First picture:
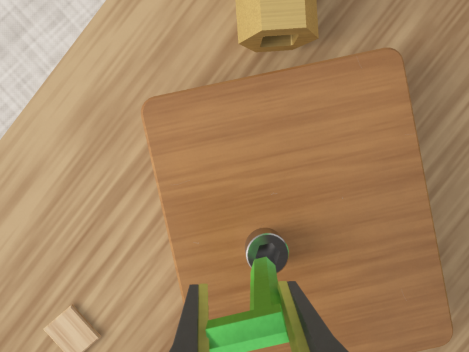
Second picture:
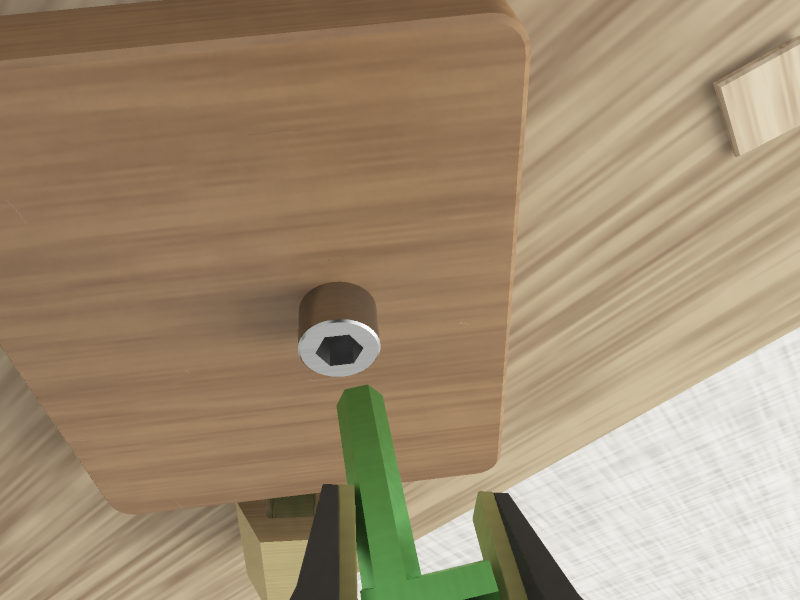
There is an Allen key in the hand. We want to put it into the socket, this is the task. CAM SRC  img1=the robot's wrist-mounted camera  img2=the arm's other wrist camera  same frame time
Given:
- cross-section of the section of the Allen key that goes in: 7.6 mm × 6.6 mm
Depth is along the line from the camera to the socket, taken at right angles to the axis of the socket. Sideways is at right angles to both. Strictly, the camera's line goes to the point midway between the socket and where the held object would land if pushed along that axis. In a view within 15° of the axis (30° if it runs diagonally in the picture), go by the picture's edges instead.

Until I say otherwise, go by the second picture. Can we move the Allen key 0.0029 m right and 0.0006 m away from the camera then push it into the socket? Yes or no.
No. That move goes the wrong way. Tilt the Allen key's rear end 5 degrees left and 2 degrees away from the camera, pivoting on its tip. Roll it 3 degrees clockwise, as seen from its rear end. Move the Allen key 0.0029 m left and 0.0006 m away from the camera. Then guide it straight in.
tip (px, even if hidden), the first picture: [262, 267]
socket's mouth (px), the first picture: [267, 254]
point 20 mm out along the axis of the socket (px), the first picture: [275, 273]
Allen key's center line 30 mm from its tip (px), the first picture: [266, 315]
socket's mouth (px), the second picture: [339, 350]
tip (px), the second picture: [359, 398]
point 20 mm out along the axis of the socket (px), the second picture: [343, 445]
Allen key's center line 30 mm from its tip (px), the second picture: [390, 573]
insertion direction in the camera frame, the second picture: [-0.10, -0.67, 0.74]
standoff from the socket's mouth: 0.0115 m
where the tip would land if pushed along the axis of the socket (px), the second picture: [355, 347]
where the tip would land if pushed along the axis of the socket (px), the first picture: [259, 257]
